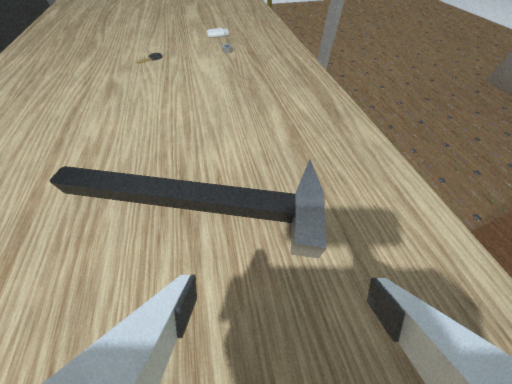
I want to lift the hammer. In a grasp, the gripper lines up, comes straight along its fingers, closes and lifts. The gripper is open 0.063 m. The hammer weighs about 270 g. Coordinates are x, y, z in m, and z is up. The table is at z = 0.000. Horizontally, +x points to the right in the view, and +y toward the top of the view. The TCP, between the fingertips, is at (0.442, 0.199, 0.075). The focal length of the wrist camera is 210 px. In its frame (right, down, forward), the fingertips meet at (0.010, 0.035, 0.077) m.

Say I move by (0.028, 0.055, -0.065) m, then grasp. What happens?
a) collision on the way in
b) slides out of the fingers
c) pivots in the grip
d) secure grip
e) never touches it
d

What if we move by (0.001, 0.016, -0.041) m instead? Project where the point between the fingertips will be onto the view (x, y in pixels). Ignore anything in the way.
(274, 271)

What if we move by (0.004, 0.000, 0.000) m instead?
(294, 287)

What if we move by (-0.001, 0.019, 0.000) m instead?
(276, 238)

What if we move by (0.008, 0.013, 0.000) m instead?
(298, 253)
